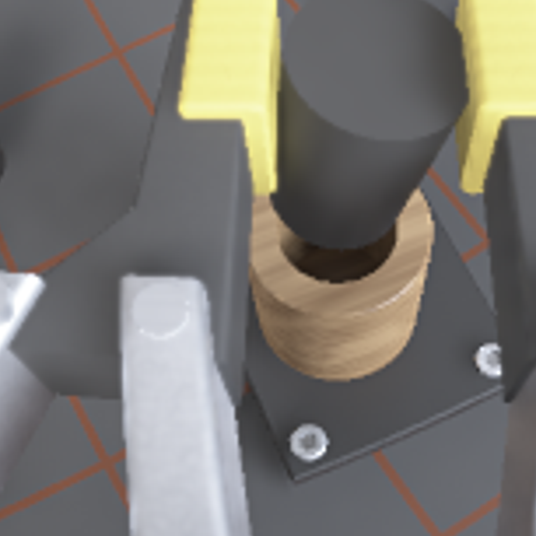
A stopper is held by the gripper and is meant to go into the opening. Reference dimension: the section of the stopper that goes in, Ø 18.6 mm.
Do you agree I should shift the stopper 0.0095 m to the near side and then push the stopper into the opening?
Not yet. That move goes the wrong way. Swing the stopper's upper end 10° left, pivoting on its bottom. Move the stopper 0.0095 m to the far side. Then slide it straight in.

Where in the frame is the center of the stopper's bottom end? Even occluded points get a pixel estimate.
(336, 187)

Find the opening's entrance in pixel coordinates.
(337, 227)

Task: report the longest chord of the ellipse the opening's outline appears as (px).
122

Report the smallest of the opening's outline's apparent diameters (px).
107

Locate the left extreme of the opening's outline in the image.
(276, 227)

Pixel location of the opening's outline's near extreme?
(337, 283)

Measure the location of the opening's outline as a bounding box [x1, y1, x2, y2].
[276, 175, 398, 283]

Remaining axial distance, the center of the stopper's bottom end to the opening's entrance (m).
0.0298 m

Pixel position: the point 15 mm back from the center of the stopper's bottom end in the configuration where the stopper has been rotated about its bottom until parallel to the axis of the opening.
(335, 121)
